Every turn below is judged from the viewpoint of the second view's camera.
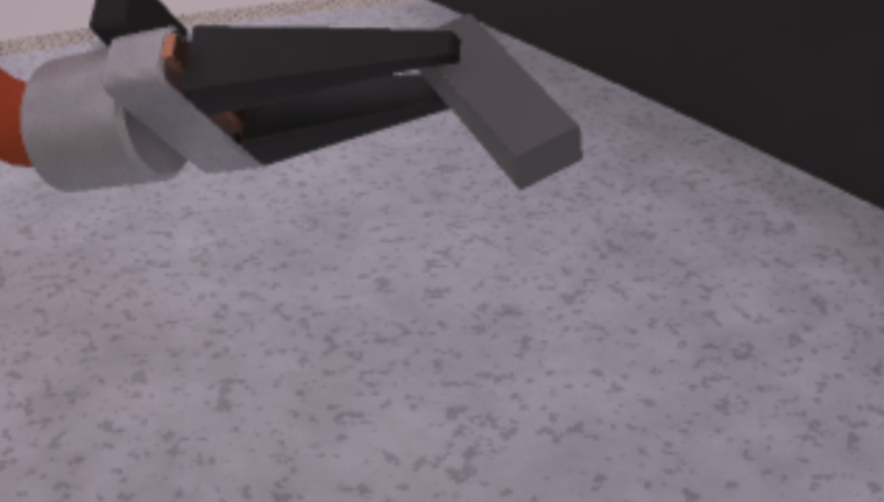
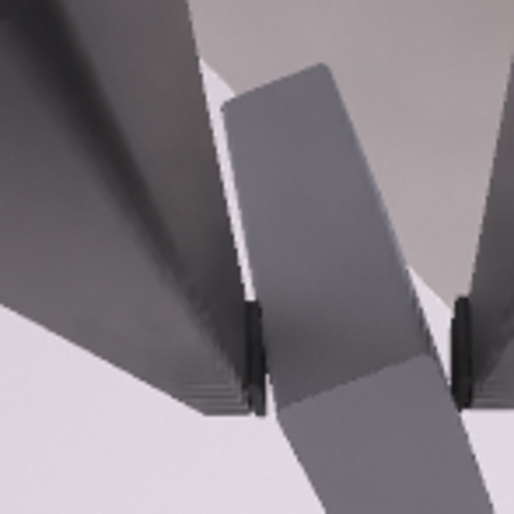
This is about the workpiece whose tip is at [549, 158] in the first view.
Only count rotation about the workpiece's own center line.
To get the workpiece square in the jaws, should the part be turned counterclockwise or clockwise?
Clockwise

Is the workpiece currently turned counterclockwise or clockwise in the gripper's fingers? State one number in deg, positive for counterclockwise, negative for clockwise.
19
